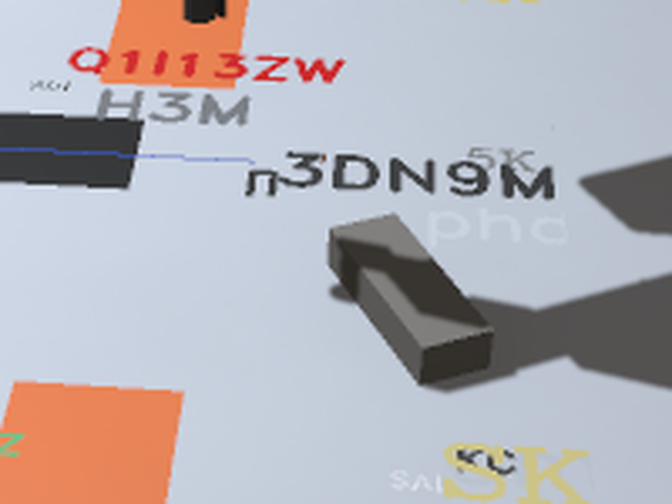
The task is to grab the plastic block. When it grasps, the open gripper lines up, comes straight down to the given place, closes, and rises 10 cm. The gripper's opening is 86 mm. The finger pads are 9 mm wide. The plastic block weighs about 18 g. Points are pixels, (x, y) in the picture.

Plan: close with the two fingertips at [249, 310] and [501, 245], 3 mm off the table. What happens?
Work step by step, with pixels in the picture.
Way in: clear.
The fingers overlap it by 11 mm from their tips.
Width at the pads: 22 mm
Once gripped, the pads press on it head-on.
Weight: about 18 g
Center of mass: [406, 296], 16 mm horizontally from the middle of where it's gripped
The pads can hold that.
Answer: It's held firmly, and lifts cleanly.
